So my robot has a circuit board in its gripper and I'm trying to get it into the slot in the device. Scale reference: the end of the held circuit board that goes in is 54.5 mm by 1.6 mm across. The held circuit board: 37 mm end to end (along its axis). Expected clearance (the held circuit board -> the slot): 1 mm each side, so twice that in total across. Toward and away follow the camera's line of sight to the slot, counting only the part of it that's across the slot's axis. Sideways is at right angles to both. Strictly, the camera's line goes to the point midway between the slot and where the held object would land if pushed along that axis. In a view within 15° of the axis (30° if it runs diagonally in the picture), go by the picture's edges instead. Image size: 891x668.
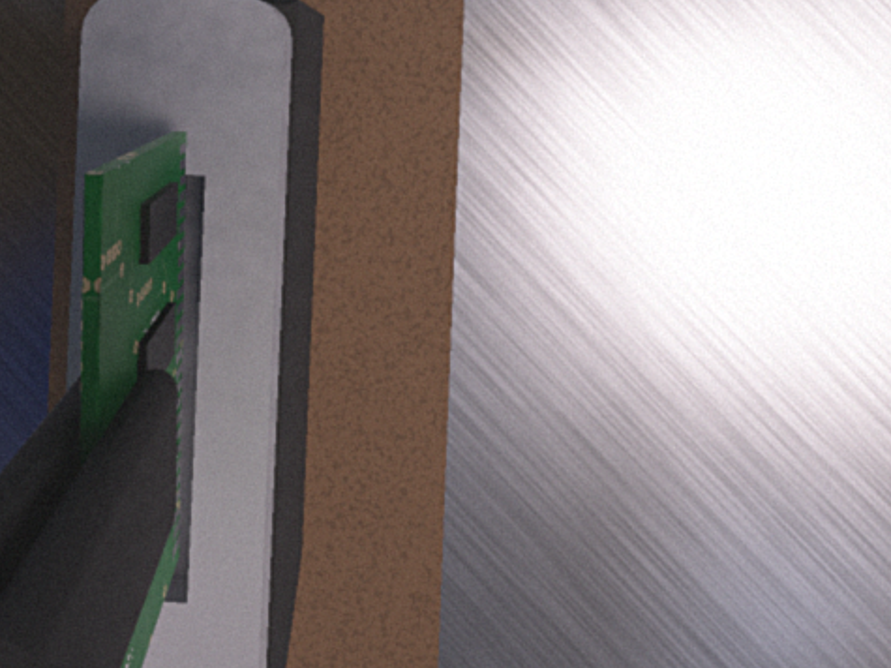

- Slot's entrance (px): (182, 388)
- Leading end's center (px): (176, 342)
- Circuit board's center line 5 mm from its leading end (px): (168, 357)
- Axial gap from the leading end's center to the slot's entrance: 3.3 mm
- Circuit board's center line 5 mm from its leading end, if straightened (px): (167, 357)
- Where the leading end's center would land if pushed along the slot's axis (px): (182, 334)
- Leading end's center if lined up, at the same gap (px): (177, 398)

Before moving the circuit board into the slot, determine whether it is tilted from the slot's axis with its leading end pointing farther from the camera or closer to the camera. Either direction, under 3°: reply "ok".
ok

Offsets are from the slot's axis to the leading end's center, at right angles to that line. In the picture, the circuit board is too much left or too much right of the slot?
Too much left

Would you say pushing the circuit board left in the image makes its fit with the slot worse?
Yes

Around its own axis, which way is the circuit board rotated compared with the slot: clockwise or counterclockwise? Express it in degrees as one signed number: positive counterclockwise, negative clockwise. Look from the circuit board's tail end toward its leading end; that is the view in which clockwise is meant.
1

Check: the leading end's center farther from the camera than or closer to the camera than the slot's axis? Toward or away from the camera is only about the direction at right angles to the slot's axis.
Closer

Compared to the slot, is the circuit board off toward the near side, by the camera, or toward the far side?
Toward the near side, 6.1 mm.
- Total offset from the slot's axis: 7.1 mm
